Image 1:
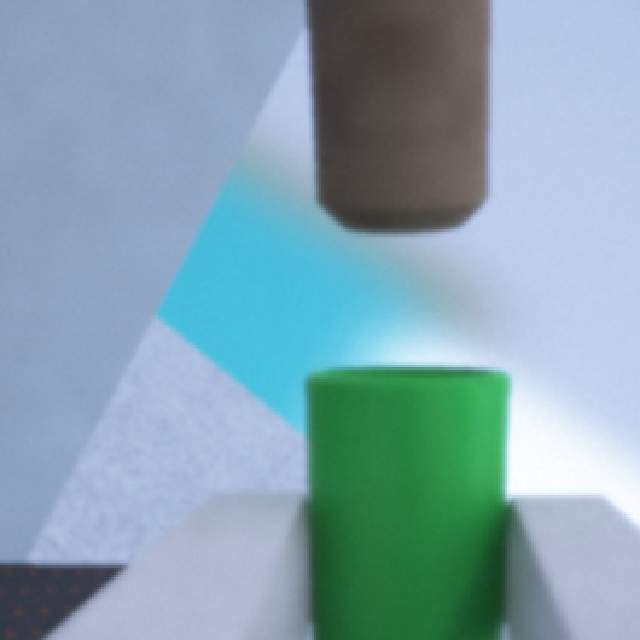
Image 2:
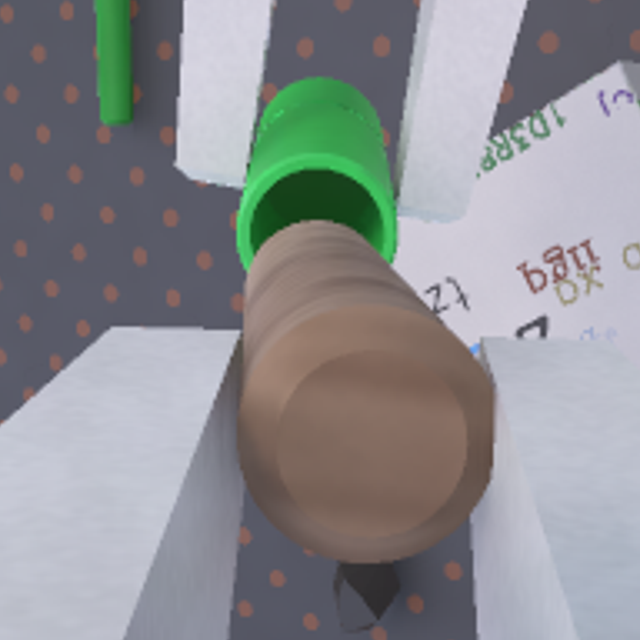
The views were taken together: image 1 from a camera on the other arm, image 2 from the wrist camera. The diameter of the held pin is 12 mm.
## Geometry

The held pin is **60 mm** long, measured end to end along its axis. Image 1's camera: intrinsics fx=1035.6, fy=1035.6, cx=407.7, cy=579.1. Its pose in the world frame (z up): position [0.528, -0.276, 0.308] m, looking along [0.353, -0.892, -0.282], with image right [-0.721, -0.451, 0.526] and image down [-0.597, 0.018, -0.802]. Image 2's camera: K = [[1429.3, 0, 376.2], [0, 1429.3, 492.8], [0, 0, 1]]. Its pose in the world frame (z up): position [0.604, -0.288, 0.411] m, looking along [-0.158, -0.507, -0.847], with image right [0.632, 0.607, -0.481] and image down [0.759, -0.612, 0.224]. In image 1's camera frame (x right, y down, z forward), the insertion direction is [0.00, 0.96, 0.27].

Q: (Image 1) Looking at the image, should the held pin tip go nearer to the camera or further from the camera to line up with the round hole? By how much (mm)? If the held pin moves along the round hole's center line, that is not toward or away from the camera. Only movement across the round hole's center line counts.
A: Nearer, 2.1 mm

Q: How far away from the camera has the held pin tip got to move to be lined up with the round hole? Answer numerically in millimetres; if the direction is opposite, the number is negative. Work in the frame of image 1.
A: -2.1

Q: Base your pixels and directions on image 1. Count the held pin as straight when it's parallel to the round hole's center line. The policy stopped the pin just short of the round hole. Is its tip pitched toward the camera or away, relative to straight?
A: Its tip is pitched away from the camera.

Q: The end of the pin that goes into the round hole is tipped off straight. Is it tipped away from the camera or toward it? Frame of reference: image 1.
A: away

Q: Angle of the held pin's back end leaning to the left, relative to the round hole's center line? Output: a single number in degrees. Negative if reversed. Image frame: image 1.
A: 1
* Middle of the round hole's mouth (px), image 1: (408, 371)
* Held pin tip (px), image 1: (403, 225)
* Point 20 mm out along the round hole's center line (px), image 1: (408, 61)
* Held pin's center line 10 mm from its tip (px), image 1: (399, 67)
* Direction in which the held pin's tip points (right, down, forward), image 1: [0.02, 0.90, 0.44]
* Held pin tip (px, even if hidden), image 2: (316, 290)
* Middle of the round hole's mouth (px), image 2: (317, 235)
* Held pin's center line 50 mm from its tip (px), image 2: (356, 402)
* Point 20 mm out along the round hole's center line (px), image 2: (315, 301)
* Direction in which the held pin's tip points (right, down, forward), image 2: [-0.08, -0.25, 0.96]
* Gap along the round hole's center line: 9.9 mm
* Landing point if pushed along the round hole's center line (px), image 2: (317, 259)
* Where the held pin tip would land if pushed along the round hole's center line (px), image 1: (403, 369)

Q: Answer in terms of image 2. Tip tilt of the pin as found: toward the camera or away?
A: As found, the tip is tilted 10° away from the camera.
